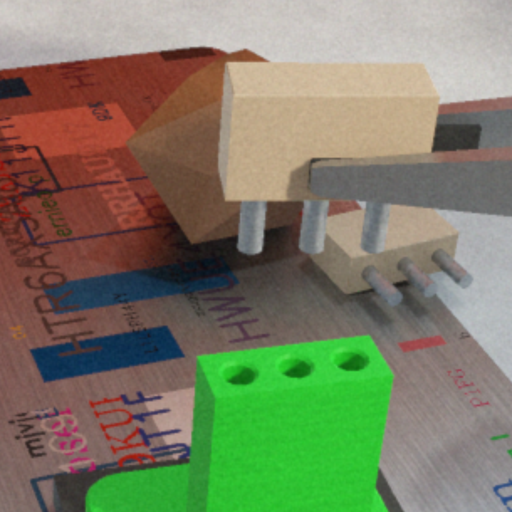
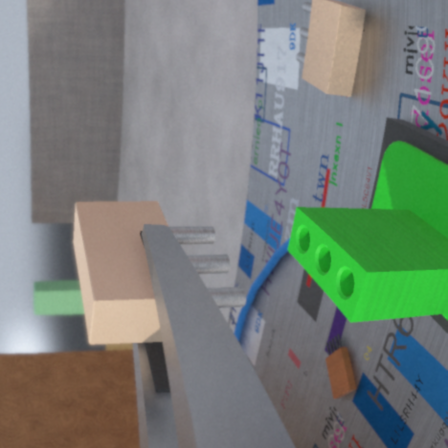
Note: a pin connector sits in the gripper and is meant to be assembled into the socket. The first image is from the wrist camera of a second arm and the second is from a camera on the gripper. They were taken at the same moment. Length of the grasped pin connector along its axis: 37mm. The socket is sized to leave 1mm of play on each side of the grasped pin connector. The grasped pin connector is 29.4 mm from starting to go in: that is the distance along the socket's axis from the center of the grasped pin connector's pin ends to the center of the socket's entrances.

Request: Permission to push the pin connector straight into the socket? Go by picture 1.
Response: No. Turn the pin connector 10° counterclockwise, as seen from its back end. Then guide it straight in.
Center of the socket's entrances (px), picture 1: (294, 365)
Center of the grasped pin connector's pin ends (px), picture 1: (311, 247)
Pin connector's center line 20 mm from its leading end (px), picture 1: (321, 157)
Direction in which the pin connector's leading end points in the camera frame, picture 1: [-0.04, 0.83, 0.56]
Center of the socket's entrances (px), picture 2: (322, 259)
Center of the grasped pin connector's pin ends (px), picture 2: (226, 263)
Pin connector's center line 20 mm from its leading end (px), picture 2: (150, 265)
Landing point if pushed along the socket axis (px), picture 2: (322, 261)
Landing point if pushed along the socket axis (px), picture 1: (297, 366)
